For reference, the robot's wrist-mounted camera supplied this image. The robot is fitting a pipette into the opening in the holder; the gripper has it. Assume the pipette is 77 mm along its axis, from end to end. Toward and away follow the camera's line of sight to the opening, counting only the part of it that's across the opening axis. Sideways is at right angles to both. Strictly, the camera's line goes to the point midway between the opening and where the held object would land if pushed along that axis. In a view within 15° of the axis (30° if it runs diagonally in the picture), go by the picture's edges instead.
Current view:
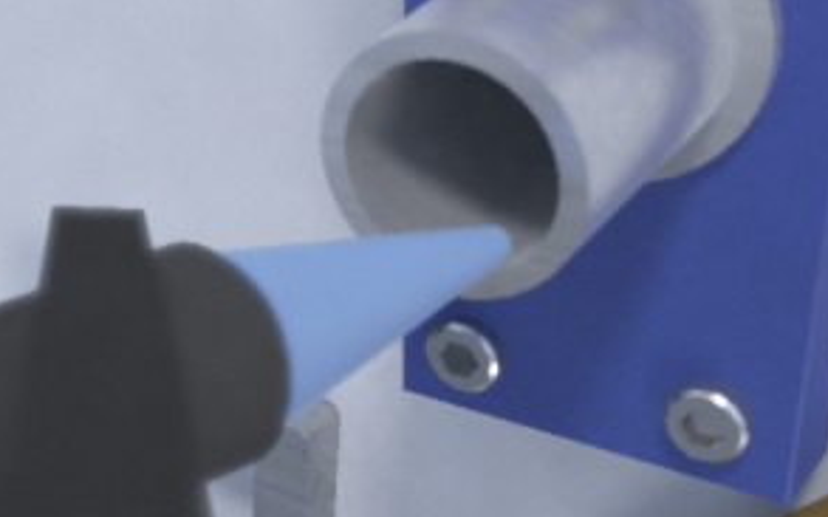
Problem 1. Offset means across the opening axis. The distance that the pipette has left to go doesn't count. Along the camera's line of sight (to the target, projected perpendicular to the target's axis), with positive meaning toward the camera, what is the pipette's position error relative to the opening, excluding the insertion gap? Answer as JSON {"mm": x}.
{"mm": 1.9}

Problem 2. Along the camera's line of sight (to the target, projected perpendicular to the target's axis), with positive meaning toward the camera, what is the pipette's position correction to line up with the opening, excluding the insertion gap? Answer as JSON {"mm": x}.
{"mm": -1.9}

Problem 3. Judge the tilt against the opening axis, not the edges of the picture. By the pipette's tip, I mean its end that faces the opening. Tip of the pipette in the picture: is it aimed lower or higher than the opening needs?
lower

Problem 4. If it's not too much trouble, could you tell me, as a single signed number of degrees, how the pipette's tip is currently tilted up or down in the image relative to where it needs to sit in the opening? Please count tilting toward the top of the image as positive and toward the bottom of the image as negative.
-16°

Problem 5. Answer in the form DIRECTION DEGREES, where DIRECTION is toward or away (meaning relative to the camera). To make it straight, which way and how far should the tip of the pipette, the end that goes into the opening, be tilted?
away 5

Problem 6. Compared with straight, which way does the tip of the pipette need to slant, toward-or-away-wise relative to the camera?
Away from the camera

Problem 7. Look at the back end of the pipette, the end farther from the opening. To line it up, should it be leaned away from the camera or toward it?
Toward it

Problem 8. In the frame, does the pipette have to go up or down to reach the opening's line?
It has to go up in the frame.

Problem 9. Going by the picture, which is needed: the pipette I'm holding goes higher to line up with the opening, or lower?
higher
